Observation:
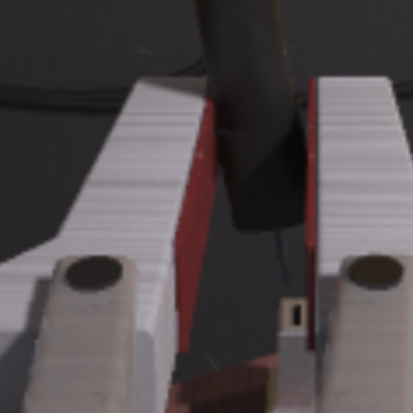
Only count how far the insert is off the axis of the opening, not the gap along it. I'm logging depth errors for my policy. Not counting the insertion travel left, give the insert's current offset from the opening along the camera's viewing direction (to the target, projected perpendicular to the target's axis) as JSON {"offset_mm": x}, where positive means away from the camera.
{"offset_mm": -2.4}
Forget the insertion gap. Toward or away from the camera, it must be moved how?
Away from the camera
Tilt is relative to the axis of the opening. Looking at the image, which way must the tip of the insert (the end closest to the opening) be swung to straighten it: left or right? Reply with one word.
left
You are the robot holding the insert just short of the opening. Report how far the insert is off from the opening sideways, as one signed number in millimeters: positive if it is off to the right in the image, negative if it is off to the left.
-1.2 mm
